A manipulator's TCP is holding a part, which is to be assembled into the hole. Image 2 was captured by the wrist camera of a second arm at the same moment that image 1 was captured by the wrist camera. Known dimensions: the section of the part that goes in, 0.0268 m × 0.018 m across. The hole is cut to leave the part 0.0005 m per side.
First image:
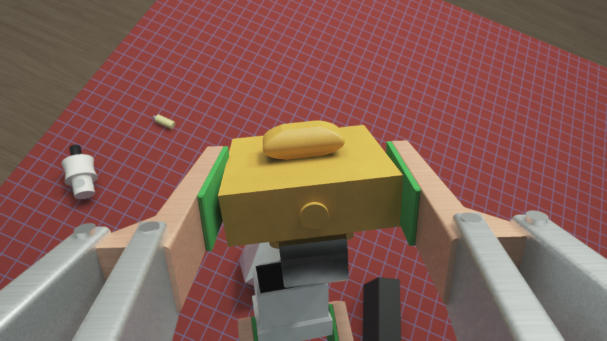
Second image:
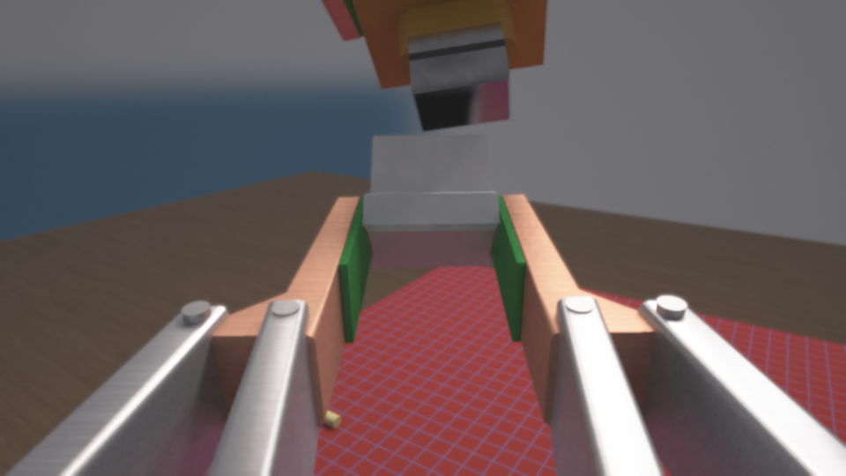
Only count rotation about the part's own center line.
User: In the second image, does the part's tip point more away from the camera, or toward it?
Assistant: Toward
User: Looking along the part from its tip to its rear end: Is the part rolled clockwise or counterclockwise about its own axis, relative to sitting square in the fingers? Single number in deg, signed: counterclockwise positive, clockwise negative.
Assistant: -5
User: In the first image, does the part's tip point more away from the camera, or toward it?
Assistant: Away
